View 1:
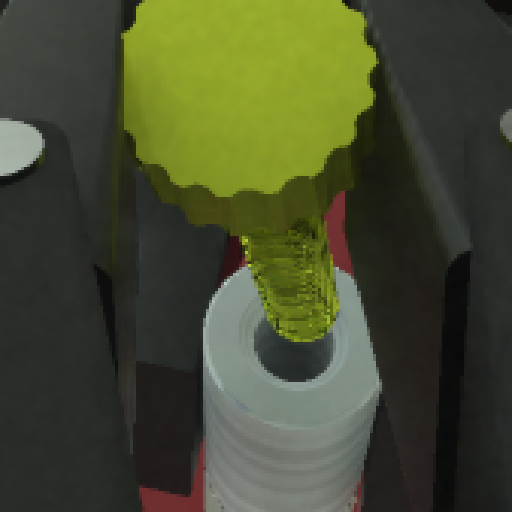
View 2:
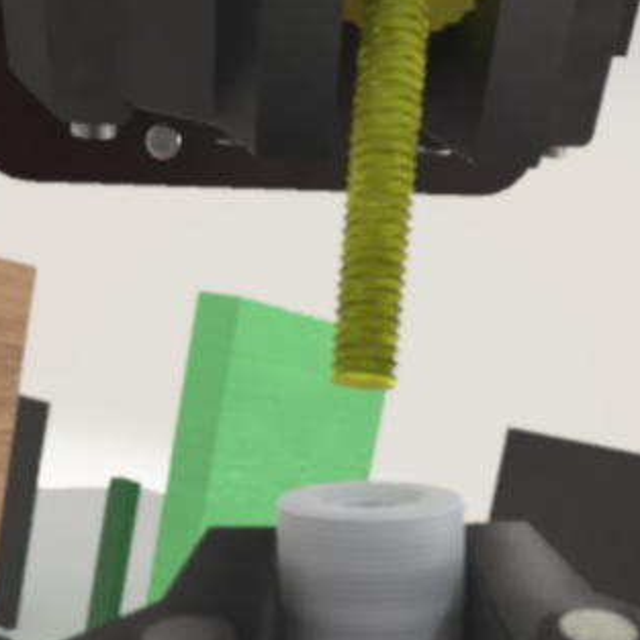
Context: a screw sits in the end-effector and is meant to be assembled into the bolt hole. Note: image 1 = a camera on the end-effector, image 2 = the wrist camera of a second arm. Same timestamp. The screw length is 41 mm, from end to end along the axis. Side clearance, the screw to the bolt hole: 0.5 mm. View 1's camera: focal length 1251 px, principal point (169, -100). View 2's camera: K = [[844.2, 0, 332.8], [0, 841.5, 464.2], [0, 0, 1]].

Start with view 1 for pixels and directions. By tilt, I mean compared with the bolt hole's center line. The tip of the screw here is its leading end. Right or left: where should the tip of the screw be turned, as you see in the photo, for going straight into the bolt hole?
left
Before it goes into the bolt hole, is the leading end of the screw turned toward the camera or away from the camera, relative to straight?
away
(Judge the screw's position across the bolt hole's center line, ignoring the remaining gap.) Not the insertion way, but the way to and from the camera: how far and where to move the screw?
2.0 mm farther from the camera
